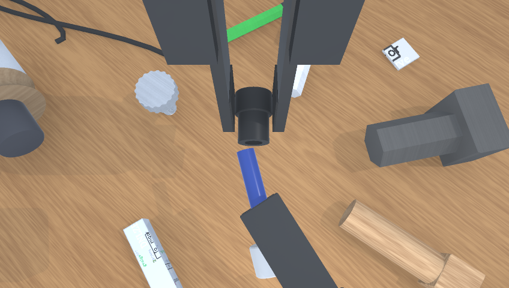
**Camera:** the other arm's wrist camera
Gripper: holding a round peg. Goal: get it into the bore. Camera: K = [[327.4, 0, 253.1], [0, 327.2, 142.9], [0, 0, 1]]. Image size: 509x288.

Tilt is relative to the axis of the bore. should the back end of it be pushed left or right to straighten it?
left
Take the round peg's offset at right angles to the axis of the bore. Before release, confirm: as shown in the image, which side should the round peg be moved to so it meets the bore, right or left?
Right
